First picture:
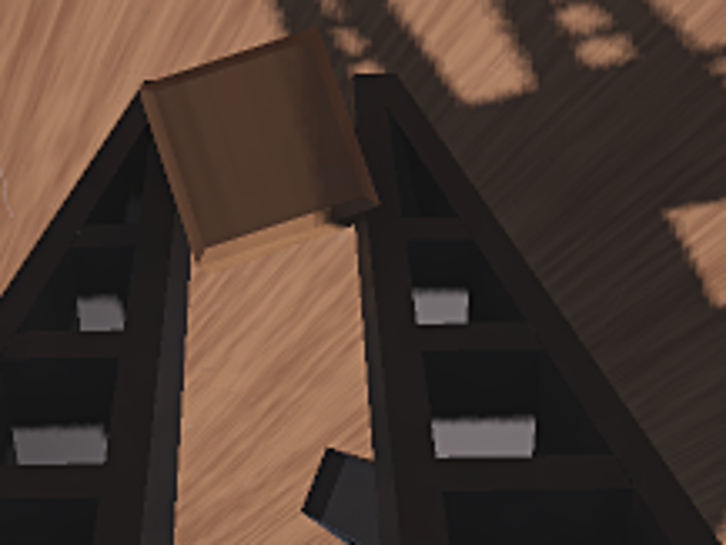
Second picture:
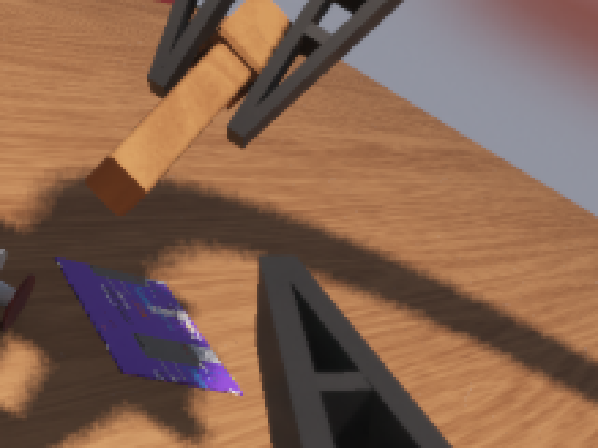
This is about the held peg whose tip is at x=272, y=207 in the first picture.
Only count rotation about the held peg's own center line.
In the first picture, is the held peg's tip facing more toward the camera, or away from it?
Away
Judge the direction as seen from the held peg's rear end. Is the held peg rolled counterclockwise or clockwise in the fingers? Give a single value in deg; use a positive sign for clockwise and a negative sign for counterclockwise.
-17
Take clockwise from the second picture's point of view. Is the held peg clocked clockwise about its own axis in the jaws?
Yes
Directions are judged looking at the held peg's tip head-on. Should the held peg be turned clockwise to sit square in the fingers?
No
